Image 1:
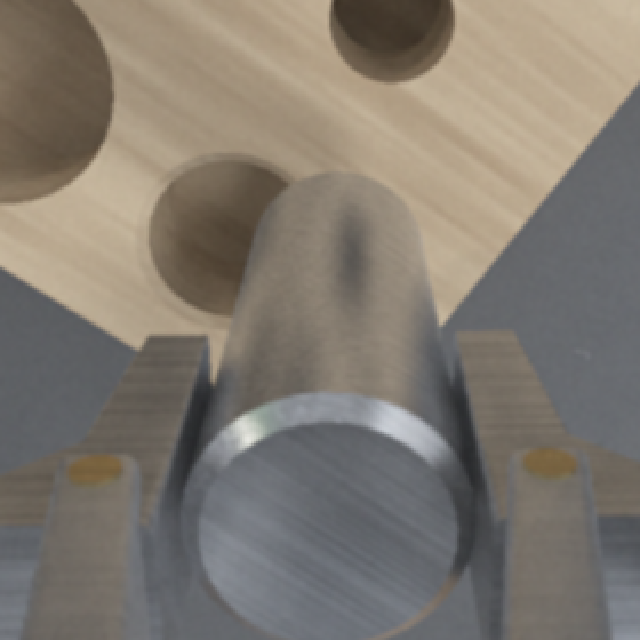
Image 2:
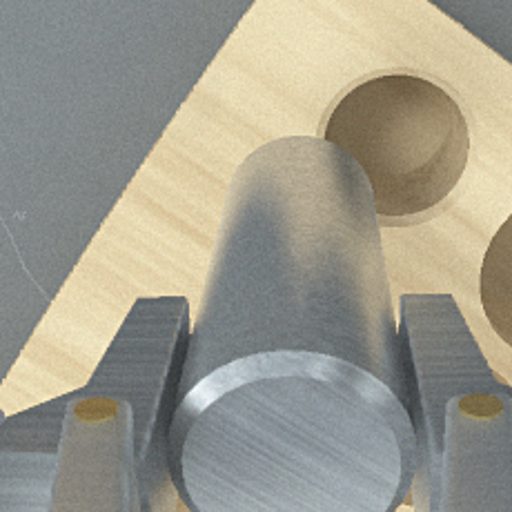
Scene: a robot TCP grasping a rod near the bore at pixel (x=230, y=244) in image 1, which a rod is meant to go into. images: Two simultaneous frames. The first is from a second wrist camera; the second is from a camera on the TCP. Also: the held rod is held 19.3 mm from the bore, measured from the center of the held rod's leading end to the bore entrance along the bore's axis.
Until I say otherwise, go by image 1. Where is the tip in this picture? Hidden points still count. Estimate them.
[338, 250]
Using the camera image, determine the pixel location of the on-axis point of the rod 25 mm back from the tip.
[336, 303]
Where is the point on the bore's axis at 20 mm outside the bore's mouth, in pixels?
[218, 283]
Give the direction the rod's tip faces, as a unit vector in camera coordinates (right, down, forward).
[-0.03, -0.33, 0.94]
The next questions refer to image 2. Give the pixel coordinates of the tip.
[300, 203]
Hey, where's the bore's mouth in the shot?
[397, 149]
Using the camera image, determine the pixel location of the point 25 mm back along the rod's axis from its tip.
[298, 253]
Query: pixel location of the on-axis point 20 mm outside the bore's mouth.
[406, 176]
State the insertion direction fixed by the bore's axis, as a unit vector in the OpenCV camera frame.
[-0.03, -0.36, 0.93]
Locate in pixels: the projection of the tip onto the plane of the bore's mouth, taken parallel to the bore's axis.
[301, 174]
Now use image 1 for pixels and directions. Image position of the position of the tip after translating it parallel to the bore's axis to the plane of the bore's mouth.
[339, 215]
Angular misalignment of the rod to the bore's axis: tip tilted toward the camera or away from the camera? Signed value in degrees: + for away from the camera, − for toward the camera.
1
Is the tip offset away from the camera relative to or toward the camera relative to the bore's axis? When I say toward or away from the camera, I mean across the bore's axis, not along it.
Toward
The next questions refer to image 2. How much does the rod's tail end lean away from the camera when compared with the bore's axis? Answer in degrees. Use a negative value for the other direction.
1
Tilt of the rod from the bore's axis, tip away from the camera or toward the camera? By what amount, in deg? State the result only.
1 degree toward
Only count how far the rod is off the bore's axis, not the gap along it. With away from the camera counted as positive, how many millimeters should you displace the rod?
-2.7 mm
